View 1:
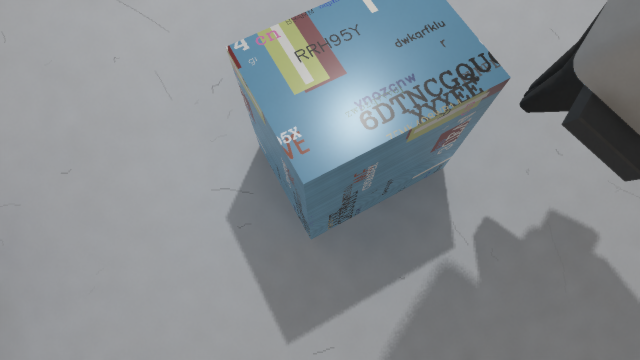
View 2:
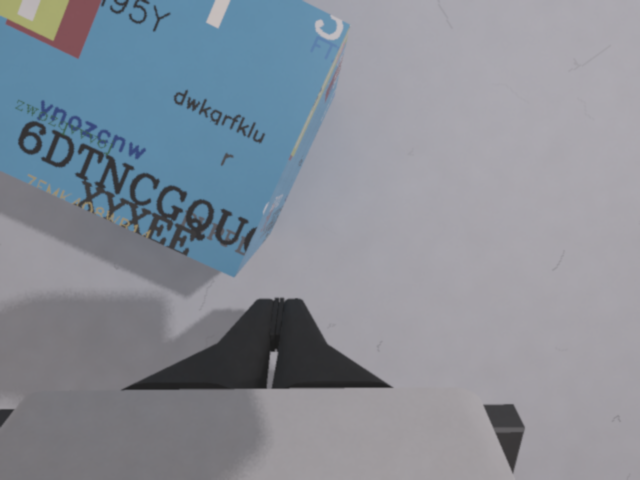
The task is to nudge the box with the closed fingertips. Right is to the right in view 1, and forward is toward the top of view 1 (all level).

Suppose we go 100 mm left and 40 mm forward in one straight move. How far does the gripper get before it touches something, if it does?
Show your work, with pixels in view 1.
Path of the gripper's tip: (529, 98) to (284, 19)
Height above the table: 72 mm to 72 mm
After 10 mm, a finger hits the box at (499, 92).
Answer: About 10 mm
